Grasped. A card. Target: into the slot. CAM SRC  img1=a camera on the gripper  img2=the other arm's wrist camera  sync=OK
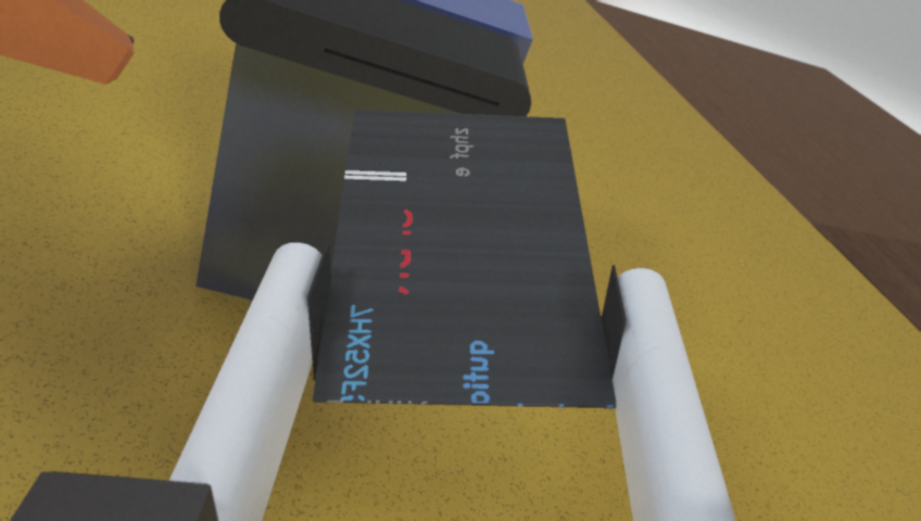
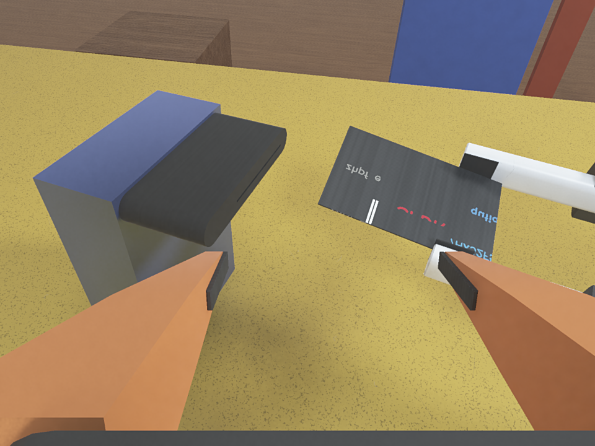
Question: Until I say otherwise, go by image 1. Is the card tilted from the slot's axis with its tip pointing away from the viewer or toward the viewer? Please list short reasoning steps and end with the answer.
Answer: If it were straight, the card would be seen about 24° from end-on
It's seen about 36° from end-on
Its back end leans 36 - 24 = 12° away from the viewer, so its tip points toward the viewer
Answer: toward

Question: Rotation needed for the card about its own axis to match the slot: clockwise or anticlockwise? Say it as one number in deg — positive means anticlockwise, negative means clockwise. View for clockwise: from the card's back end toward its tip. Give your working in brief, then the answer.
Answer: Across its tip, its midline runs from (360, 110) to (559, 118)
Matched to the slot, that would run from (362, 88) to (552, 139)
So it's rolled about 15° anticlockwise
Answer: -15

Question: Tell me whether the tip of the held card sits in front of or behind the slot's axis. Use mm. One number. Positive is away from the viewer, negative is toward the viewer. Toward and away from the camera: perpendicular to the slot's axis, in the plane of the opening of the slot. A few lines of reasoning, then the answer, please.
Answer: Image 1: tip at (460, 114), slot at (413, 78)
Image 2: tip at (334, 162), slot at (260, 171)
Let g be the gap along the axis, d the offset away from image 1's camera, and s the offset to the right in image 1
s ≈ 13.4 mm
In image 1 it looks 7.6 mm out along the axis: 0.36 g + 0.93 d - 0.08 s = 7.6
In image 2 it looks 35.2 mm out along the axis: 0.94 g + 0.28 d + 0.2 s = 35.2
Solving: g = 36.0 mm, d = -4.6 mm
Answer: -4.6

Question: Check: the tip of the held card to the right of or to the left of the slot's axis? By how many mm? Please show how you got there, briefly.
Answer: Tip at (460, 114), slot at (413, 78)
Gap along the axis ≈ 35.9 mm
Pushed straight in, it lands at (458, 65)
Its miss has a component of 45.0 px to the right
Scale that way ≈ 3.36 px/mm
Offset = 45.0 / 3.36 = 13.4 mm
Answer: 13.4 mm right
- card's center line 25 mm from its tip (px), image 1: (461, 178)
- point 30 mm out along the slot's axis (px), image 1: (409, 119)
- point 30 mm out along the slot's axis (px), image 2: (315, 185)
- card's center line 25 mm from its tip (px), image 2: (380, 180)
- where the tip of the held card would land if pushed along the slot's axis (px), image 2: (269, 146)

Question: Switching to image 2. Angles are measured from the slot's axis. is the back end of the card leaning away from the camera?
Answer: yes

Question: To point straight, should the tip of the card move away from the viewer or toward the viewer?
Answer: away
